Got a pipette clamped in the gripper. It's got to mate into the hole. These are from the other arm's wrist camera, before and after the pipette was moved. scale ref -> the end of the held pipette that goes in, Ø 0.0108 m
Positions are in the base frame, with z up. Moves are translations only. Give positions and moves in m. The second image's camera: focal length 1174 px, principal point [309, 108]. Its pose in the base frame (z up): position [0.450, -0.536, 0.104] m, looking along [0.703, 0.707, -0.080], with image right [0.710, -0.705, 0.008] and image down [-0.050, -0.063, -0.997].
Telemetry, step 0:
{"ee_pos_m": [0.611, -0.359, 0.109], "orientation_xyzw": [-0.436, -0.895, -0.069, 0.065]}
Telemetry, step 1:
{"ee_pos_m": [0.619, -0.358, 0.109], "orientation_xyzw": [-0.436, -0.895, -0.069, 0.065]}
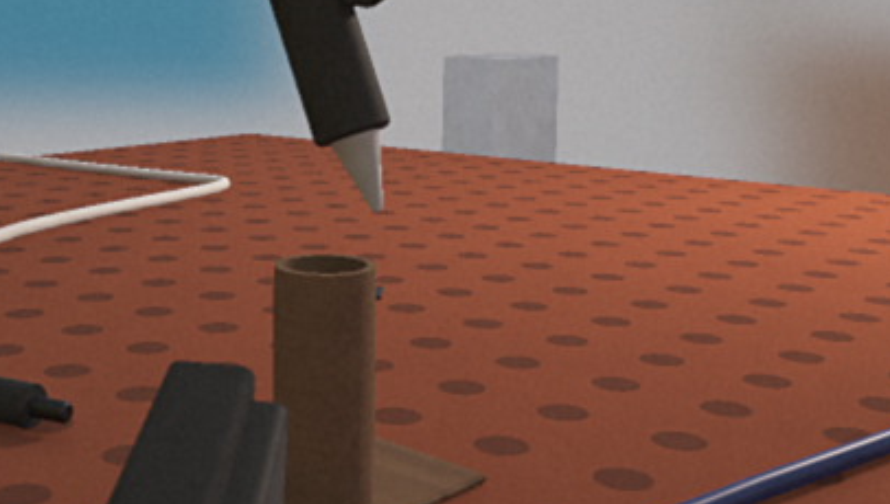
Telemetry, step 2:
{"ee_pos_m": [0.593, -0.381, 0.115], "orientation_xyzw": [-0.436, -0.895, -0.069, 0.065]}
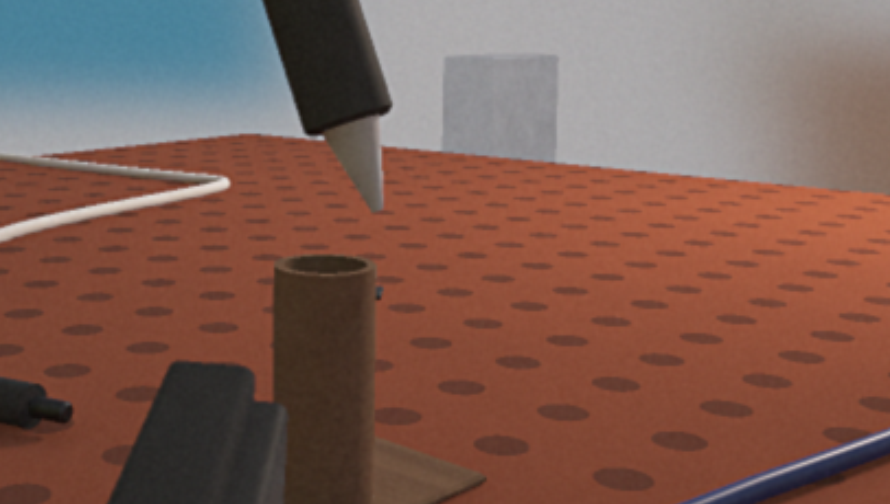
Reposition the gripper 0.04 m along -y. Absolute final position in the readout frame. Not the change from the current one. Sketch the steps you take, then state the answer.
Now at [0.593, -0.381, 0.115]
Move by [0.000, -0.040, 0.000]
x: 0.593 + 0.000 = 0.593
y: -0.381 - 0.040 = -0.421
z: 0.115 + 0.000 = 0.115
Answer: [0.593, -0.421, 0.115]
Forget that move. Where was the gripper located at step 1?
[0.619, -0.358, 0.109]
